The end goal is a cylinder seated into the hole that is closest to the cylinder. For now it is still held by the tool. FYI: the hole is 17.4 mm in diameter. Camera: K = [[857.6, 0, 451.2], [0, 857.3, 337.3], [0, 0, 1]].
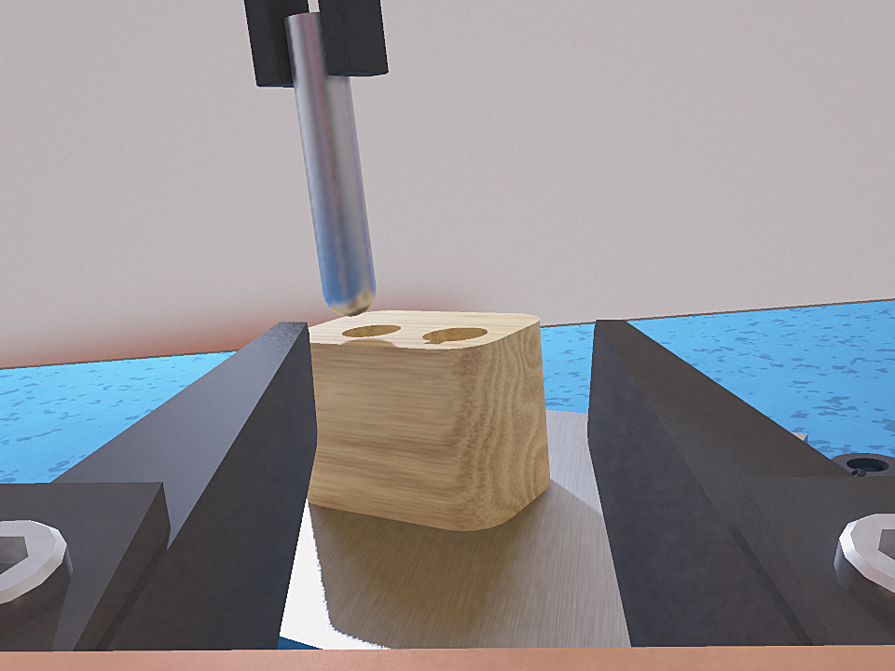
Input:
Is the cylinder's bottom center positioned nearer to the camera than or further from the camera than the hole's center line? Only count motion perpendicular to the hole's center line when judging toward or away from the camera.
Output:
Nearer
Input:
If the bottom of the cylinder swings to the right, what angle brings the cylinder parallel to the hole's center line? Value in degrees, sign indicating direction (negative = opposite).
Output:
-1
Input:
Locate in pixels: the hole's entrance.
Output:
(371, 330)
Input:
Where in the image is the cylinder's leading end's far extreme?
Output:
(352, 314)
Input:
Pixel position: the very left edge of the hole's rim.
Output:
(341, 333)
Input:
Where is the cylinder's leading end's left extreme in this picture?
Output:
(347, 316)
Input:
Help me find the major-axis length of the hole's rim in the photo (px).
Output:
60 px
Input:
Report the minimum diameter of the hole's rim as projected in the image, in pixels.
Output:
11 px
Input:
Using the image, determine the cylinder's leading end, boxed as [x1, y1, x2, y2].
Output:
[347, 314, 358, 316]
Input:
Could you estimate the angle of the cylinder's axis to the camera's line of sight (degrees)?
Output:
80 deg
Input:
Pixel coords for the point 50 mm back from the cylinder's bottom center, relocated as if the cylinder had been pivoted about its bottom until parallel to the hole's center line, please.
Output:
(333, 136)
